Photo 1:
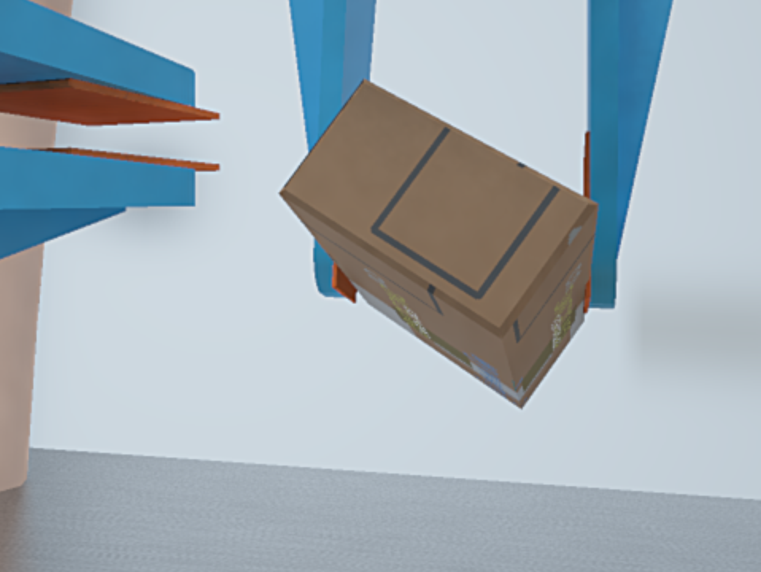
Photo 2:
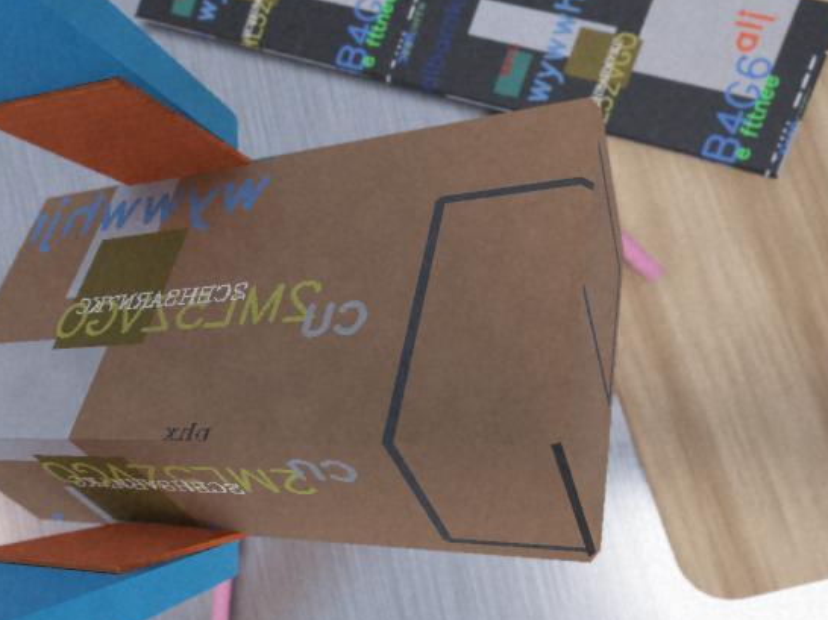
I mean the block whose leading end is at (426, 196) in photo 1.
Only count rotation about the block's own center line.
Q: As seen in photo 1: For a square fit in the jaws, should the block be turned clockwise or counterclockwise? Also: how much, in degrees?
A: Counterclockwise, 32°

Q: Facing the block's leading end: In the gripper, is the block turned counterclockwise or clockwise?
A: Clockwise
